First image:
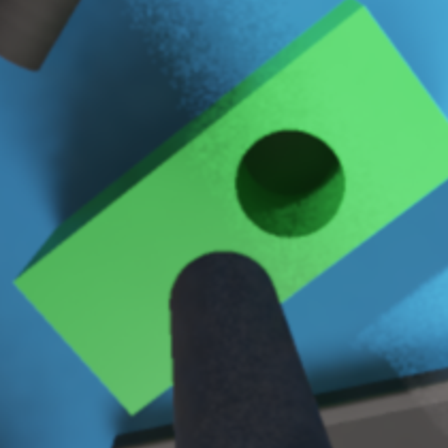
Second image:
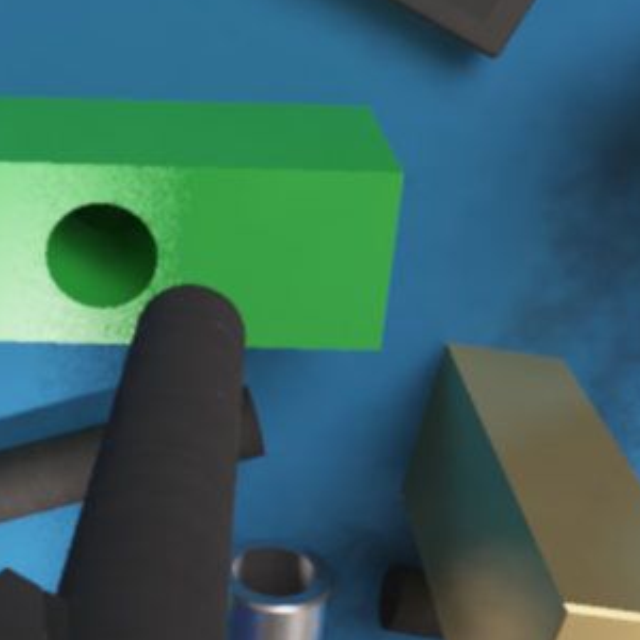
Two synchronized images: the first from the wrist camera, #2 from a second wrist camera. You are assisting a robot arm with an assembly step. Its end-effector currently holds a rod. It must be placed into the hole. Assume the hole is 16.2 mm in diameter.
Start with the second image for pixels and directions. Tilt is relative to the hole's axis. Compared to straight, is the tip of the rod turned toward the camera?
No

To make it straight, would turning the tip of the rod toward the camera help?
Yes

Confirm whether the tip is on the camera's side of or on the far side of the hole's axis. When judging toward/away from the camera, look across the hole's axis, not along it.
Camera's side

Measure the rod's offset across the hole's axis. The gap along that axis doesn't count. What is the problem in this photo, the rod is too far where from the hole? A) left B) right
B

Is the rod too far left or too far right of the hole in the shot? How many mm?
Right, 12.2 mm
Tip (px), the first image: (223, 302)
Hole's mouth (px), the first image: (290, 184)
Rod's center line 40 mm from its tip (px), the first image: (247, 427)
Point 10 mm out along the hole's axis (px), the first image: (290, 198)
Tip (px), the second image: (190, 336)
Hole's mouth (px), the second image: (101, 256)
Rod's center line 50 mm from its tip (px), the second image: (149, 559)
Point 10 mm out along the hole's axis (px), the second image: (97, 284)
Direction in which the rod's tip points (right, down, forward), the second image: [0.10, -0.45, 0.89]
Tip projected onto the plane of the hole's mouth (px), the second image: (188, 246)
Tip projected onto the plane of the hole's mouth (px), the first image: (232, 244)
